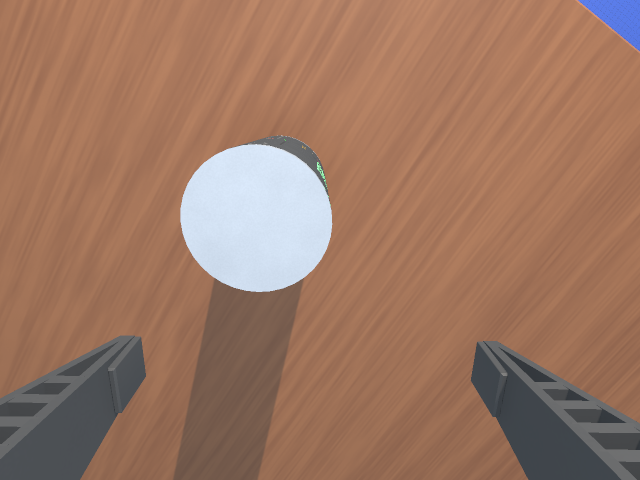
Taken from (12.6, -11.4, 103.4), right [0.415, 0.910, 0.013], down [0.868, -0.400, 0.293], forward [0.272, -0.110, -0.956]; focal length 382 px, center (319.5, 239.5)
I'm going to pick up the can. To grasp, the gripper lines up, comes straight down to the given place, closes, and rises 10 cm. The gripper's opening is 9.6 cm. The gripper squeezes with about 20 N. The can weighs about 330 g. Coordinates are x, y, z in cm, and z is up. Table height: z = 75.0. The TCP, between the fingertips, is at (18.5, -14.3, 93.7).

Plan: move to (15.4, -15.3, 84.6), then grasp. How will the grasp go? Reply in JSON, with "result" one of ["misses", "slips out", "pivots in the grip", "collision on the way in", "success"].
{"result": "success"}

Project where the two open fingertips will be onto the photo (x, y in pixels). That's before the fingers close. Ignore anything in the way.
(170, 207) and (362, 212)

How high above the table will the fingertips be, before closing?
9.6 cm
